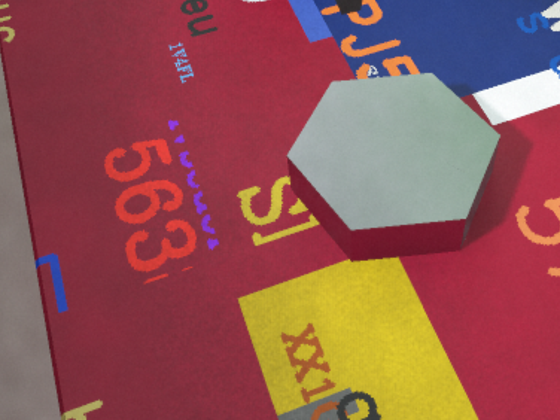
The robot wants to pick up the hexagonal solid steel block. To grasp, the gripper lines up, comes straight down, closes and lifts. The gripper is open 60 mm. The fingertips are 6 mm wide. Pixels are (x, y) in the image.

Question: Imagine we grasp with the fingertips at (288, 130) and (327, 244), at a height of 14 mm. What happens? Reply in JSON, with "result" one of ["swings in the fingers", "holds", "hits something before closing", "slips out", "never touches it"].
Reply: {"result": "slips out"}
